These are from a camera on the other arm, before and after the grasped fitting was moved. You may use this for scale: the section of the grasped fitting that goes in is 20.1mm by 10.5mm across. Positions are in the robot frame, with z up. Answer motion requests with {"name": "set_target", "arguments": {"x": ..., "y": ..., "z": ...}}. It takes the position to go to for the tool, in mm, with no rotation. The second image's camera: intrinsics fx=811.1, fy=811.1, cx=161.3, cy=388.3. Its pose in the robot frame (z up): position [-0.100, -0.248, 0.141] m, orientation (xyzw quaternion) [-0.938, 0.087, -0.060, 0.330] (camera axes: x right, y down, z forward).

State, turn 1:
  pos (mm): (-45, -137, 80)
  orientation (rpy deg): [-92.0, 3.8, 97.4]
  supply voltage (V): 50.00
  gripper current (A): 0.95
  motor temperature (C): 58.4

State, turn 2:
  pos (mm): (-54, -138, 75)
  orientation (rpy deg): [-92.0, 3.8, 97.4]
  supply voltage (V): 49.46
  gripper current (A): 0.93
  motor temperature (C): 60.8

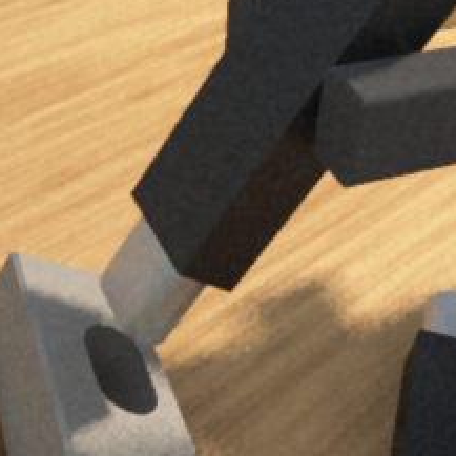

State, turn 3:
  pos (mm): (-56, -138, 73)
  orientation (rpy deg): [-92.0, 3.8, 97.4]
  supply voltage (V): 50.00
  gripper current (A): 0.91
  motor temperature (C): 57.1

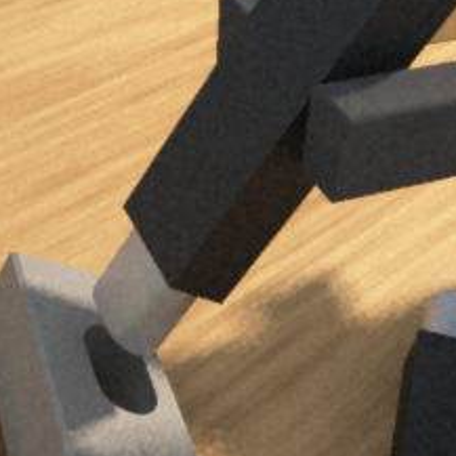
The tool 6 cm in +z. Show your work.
Now at (-56, -138, 73)
Move by (0, 0, 60)
x: -56 + 0 = -56
y: -138 + 0 = -138
z: 73 + 60 = 133
Answer: {"name": "set_target", "arguments": {"x": -56, "y": -138, "z": 133}}

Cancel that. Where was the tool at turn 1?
(-45, -137, 80)

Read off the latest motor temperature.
57.1 C
